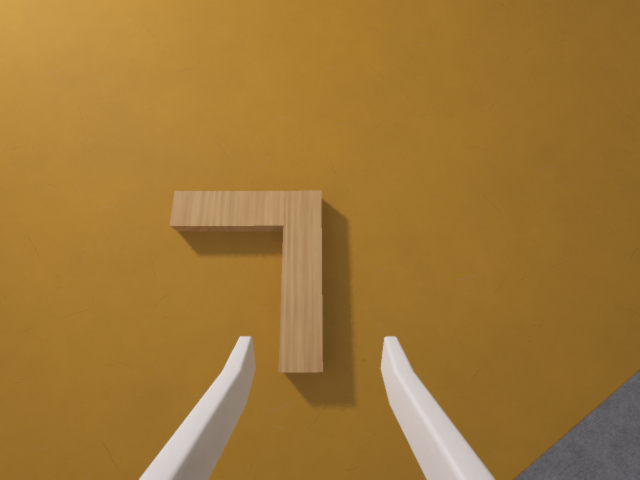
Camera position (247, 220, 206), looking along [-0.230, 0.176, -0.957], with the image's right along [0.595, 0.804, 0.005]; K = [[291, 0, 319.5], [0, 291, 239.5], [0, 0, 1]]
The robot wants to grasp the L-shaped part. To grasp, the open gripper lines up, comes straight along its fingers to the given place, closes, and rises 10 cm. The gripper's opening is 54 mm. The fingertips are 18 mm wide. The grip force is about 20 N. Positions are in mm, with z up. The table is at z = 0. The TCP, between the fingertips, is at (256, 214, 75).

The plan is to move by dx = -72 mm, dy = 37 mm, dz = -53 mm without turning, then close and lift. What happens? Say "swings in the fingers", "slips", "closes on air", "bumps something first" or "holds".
closes on air
